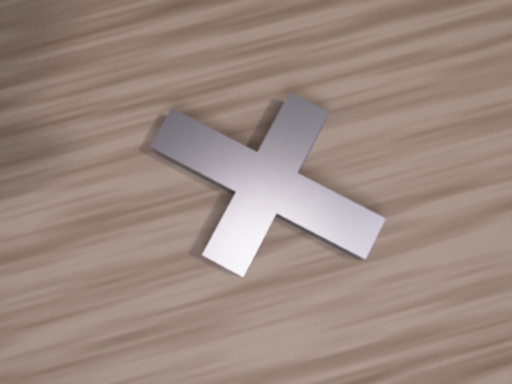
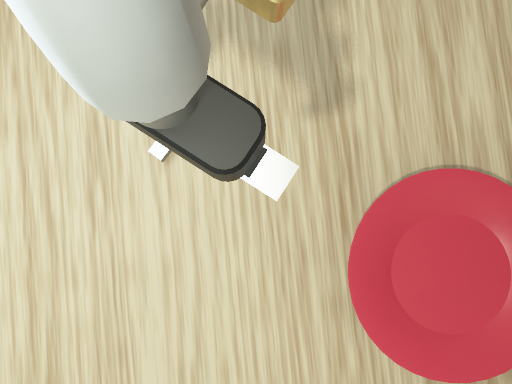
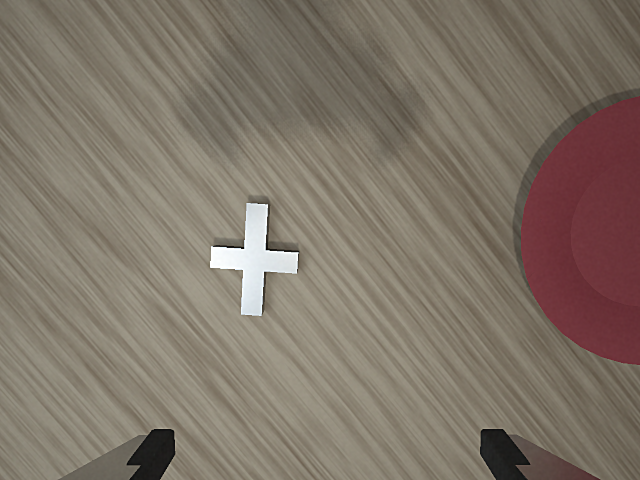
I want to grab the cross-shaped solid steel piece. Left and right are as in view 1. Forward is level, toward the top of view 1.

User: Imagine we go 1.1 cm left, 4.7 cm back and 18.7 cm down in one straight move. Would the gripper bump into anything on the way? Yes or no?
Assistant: No
